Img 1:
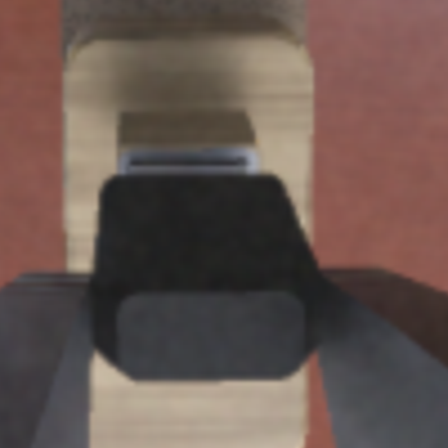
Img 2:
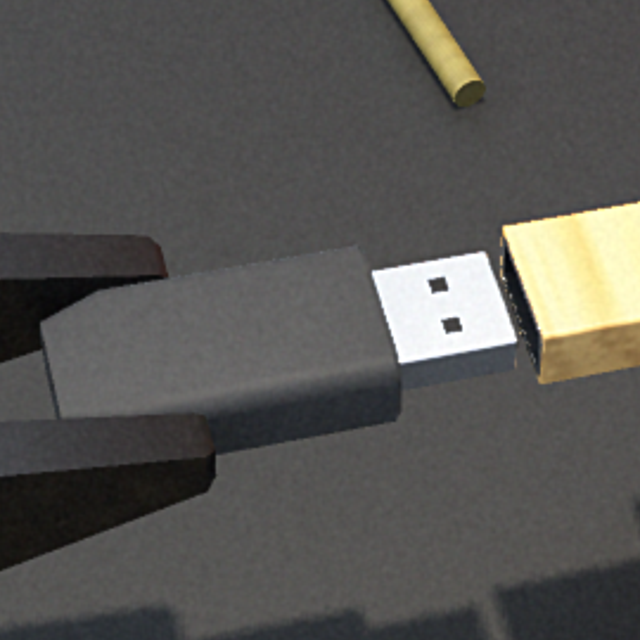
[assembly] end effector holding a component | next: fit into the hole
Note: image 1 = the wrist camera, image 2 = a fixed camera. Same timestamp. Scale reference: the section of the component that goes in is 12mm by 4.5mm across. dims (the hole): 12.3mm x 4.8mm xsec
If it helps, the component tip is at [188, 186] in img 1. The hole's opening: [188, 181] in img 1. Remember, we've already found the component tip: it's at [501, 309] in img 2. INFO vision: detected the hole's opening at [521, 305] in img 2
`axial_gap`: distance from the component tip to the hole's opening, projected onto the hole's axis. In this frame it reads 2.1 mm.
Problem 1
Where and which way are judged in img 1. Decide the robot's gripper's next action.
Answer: It's lined up and straight, so guide it straight in.
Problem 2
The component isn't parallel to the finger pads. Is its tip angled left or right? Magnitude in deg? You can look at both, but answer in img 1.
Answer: Left, 0.2°
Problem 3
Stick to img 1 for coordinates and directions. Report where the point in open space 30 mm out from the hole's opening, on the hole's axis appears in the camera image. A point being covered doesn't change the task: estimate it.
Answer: [201, 270]
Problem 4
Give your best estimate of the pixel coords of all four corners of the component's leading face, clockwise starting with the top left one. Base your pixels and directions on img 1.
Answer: [128, 165], [247, 163], [247, 206], [129, 208]
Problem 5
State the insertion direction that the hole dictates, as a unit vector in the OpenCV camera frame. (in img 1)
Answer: [-0.03, -0.12, 0.99]
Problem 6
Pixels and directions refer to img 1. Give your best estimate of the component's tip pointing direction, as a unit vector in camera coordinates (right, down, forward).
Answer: [-0.03, -0.12, 0.99]
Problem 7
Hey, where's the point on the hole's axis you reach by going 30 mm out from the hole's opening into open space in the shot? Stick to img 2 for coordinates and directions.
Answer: [219, 360]
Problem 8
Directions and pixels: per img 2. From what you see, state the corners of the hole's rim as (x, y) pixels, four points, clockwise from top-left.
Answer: [505, 243], [540, 335], [537, 368], [503, 275]
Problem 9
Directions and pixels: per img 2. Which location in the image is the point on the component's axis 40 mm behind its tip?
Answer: [93, 384]
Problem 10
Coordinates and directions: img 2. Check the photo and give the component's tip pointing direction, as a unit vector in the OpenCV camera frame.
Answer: [0.96, -0.17, 0.23]
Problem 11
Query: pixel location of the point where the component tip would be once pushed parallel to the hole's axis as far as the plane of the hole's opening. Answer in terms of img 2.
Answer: [521, 306]
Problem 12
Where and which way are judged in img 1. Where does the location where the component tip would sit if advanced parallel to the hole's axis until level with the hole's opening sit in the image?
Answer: [187, 181]
